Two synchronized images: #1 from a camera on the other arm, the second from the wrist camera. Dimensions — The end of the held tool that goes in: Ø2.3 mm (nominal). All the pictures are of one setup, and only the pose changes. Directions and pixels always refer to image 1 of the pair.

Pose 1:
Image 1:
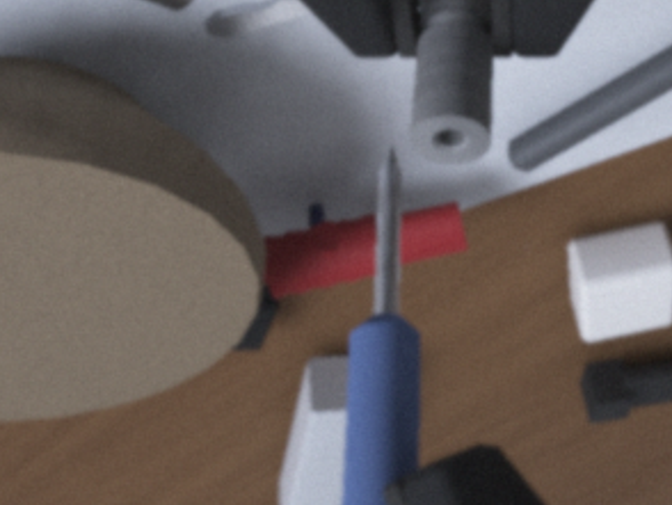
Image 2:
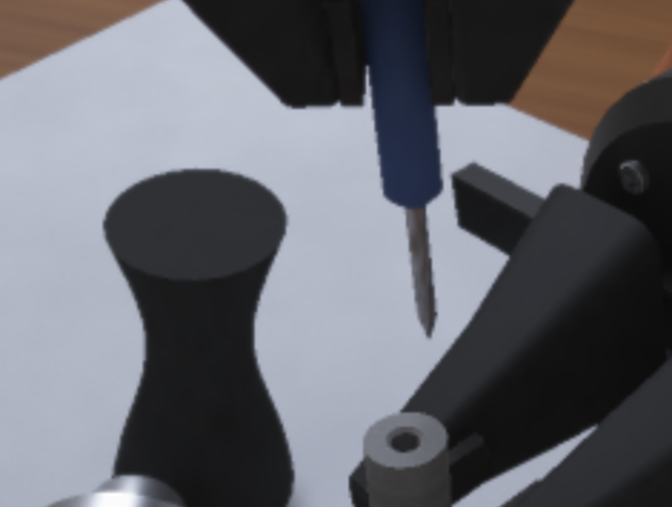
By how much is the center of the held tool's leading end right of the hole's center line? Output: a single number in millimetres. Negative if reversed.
-6.4
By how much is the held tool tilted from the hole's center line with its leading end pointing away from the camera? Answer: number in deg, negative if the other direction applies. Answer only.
-4
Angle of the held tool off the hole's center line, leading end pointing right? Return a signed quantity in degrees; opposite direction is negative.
-3
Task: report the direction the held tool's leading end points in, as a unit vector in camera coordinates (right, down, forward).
[-0.05, -0.83, 0.56]
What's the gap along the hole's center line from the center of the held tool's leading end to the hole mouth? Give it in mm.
6.8 mm

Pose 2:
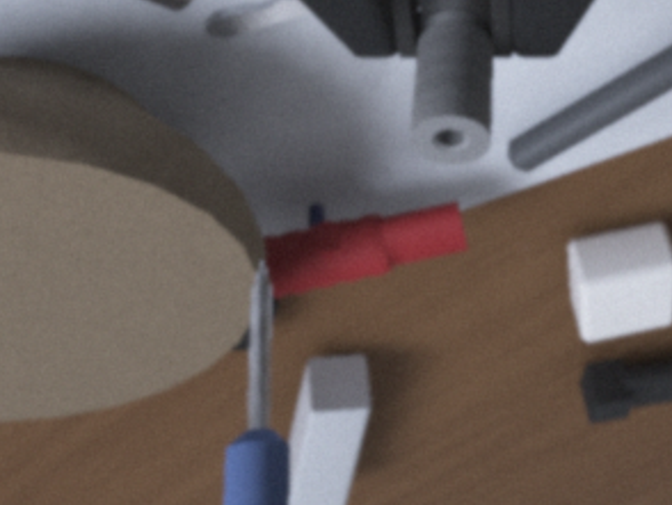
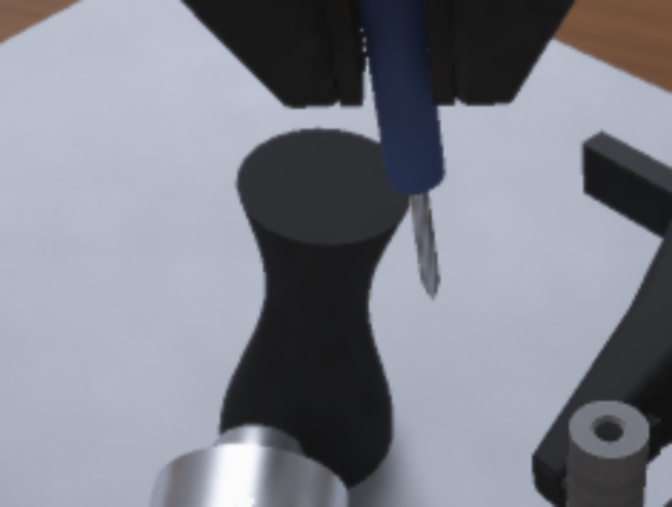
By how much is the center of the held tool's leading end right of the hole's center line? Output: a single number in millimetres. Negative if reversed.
-19.6
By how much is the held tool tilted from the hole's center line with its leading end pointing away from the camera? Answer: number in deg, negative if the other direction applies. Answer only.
-8
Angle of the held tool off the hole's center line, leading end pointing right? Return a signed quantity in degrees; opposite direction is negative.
-8
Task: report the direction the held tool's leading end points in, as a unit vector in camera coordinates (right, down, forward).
[-0.11, -0.87, 0.48]
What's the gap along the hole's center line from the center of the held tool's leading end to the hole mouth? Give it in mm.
10.9 mm

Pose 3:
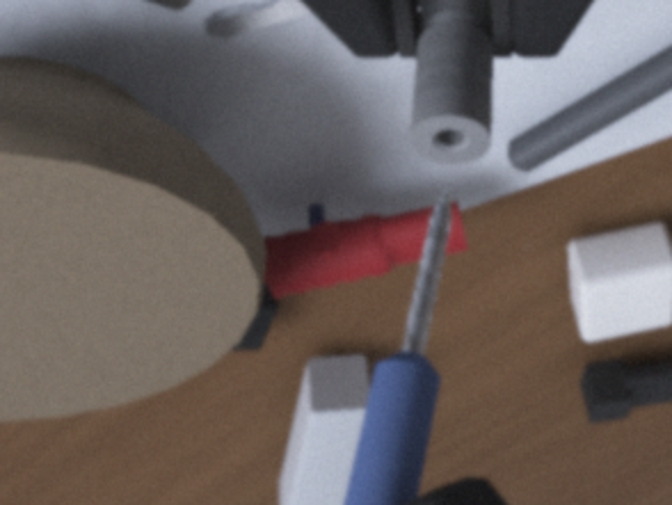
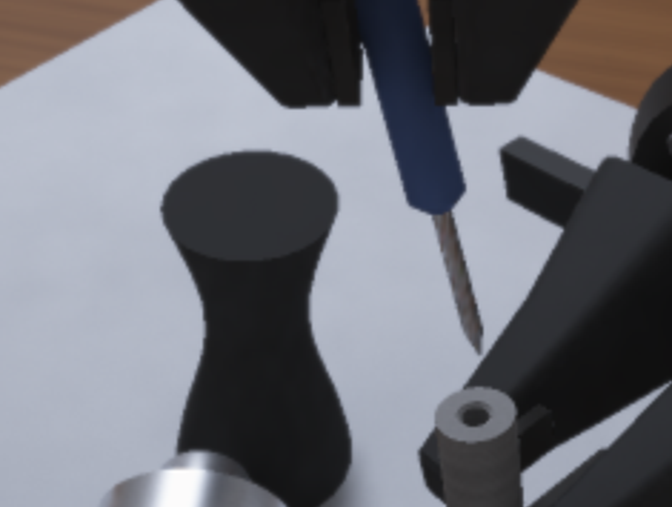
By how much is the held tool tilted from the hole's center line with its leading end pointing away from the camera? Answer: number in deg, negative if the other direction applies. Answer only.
-4
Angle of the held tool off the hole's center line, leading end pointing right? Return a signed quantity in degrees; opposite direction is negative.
8
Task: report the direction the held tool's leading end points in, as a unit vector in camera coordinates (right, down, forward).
[0.14, -0.81, 0.56]
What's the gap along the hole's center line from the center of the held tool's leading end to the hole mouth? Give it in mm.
7.8 mm
